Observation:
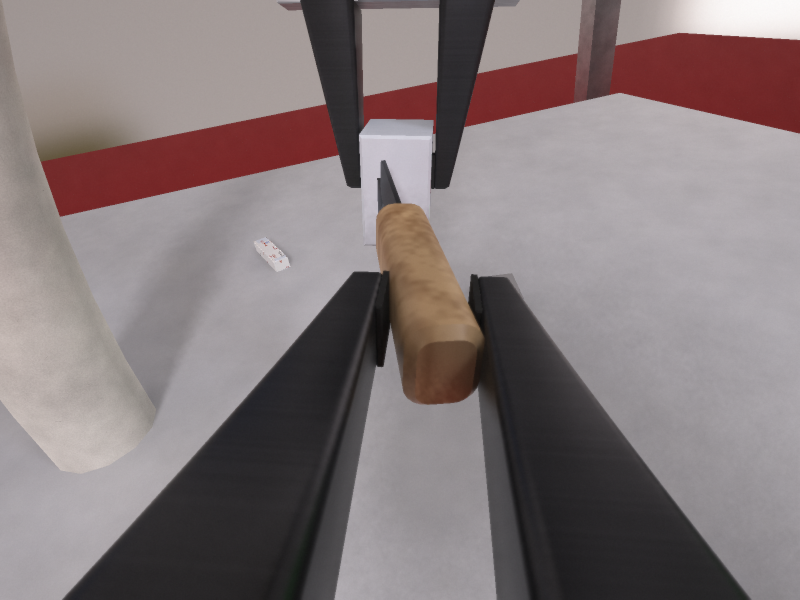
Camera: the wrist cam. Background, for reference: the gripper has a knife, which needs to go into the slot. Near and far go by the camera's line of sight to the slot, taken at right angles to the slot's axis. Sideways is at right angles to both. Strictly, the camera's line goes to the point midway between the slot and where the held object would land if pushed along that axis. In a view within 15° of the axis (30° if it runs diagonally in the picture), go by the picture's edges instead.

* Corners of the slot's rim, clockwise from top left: (377, 178), (388, 178), (388, 217), (378, 217)
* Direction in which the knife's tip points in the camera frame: [-0.13, -0.52, 0.84]
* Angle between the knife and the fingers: 12°
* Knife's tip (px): (381, 173)
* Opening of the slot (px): (383, 198)
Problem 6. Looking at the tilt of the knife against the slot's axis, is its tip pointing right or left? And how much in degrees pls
Left, 11°
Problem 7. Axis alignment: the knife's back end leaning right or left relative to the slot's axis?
Right
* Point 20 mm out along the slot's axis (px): (377, 214)
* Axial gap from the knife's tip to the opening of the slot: 7.1 mm
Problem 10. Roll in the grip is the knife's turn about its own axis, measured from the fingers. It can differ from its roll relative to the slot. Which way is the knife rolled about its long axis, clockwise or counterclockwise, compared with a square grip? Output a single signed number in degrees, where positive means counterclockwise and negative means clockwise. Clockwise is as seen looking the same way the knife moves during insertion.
-1
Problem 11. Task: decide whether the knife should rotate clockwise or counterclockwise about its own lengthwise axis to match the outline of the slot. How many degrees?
Counterclockwise, 1°
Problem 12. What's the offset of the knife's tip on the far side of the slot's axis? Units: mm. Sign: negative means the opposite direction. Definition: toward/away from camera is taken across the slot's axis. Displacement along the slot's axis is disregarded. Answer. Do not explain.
-12.3
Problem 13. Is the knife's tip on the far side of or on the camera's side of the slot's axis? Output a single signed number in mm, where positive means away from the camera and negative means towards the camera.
-12.3
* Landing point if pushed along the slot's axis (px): (383, 168)
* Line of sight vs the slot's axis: 20°
